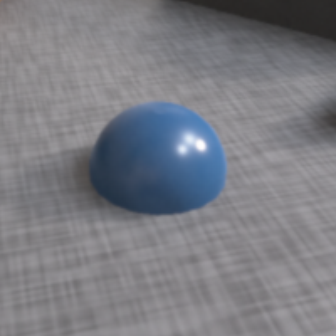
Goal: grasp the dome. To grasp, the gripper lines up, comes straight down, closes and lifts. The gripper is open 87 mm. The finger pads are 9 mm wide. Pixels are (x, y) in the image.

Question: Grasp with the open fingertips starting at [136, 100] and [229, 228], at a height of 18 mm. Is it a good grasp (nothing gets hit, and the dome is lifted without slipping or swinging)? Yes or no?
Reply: No
